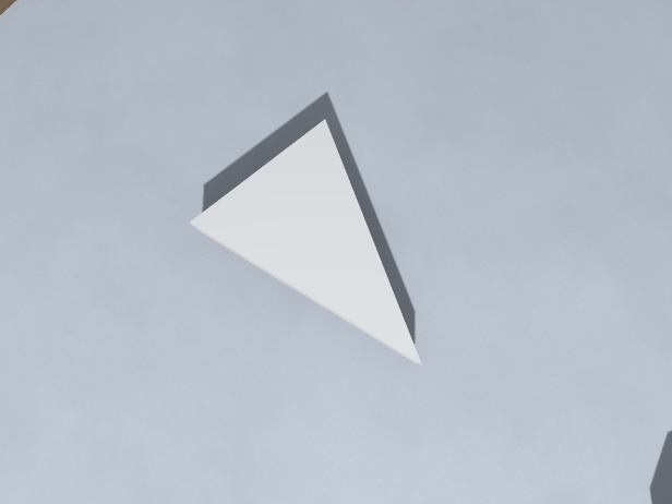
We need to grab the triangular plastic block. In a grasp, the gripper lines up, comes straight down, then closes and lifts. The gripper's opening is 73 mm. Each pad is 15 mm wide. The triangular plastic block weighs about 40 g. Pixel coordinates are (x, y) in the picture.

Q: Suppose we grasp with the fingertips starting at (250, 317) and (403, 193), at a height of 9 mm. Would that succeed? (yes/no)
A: yes
